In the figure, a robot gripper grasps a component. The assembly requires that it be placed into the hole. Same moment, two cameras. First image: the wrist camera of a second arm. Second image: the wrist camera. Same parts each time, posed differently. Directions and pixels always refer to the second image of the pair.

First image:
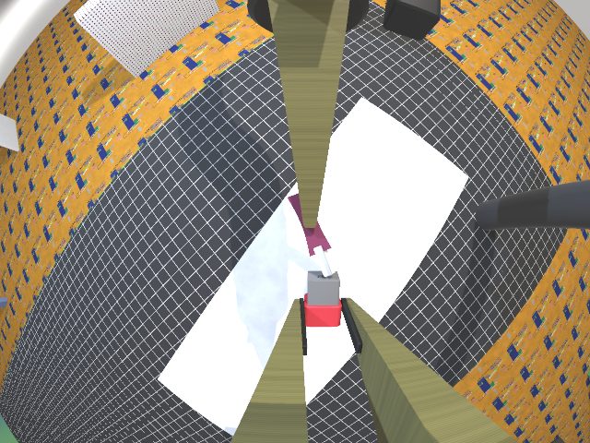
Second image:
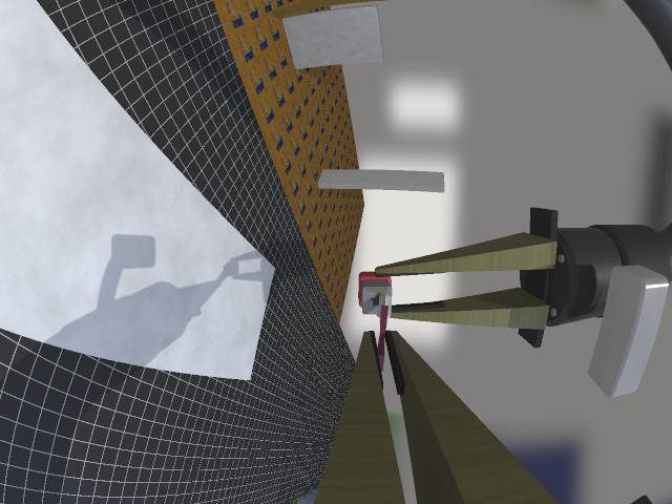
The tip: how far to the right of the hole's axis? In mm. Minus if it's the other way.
5

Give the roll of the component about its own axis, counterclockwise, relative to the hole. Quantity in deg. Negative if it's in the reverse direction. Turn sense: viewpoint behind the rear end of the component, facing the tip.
0

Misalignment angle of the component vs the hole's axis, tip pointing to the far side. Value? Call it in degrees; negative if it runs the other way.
-18

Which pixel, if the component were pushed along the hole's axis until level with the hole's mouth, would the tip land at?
[385, 296]

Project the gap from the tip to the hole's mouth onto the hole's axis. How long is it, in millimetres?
2 mm

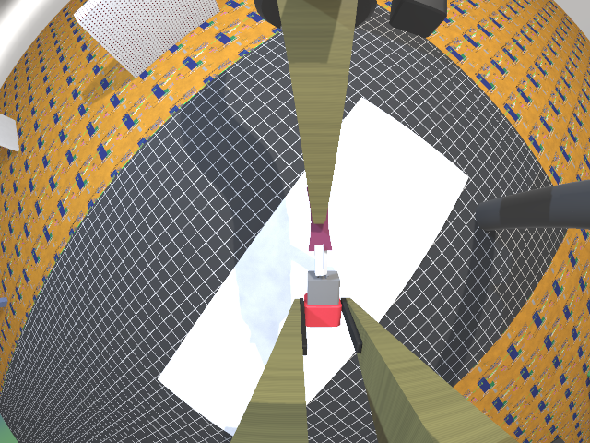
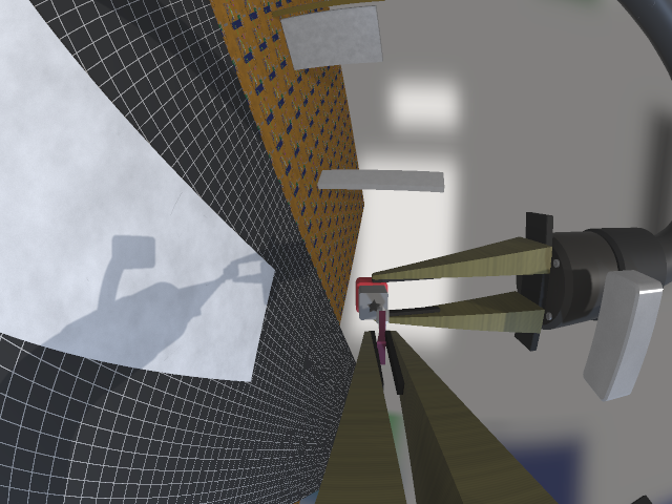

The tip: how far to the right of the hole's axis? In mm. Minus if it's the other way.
4

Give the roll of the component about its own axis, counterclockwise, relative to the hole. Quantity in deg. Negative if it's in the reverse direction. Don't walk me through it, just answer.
3

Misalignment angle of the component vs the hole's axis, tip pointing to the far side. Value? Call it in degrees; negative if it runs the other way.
0

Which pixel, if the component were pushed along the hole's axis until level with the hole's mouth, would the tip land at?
[382, 309]

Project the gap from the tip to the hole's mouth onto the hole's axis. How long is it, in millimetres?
2 mm
